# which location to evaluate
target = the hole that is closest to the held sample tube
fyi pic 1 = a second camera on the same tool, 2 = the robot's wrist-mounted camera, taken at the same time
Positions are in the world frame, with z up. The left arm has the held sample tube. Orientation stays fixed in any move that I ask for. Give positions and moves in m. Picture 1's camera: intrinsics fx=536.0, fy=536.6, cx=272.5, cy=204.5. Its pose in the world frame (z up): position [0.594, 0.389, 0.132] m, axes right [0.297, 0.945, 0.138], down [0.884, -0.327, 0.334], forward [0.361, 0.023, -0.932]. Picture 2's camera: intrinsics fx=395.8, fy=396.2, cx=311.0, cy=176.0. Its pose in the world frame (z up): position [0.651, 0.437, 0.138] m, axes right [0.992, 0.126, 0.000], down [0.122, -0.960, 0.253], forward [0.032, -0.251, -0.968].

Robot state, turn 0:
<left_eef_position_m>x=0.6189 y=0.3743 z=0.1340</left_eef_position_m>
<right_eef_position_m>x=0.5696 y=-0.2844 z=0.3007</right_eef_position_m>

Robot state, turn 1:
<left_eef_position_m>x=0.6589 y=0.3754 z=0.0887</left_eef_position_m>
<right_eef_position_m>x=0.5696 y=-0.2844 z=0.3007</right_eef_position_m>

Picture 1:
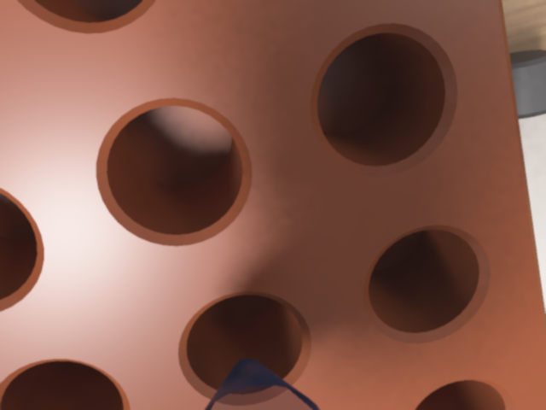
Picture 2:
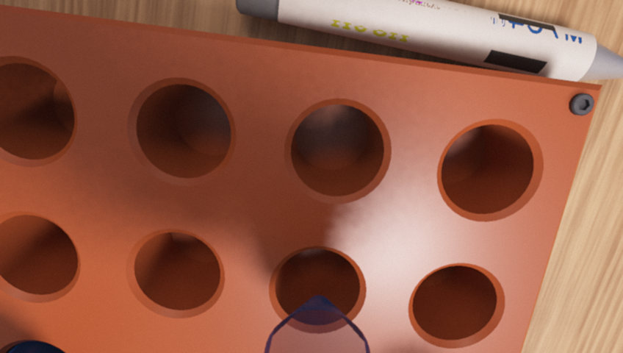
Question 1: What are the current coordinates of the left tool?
x=0.6589 y=0.3754 z=0.0887
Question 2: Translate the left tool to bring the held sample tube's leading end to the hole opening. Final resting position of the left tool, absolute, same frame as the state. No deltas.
x=0.6586 y=0.3759 z=0.0825
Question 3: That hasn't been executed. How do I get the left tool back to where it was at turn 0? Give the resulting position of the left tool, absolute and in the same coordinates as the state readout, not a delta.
x=0.6189 y=0.3743 z=0.1340
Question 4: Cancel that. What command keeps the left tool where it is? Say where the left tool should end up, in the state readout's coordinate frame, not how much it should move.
x=0.6589 y=0.3754 z=0.0887
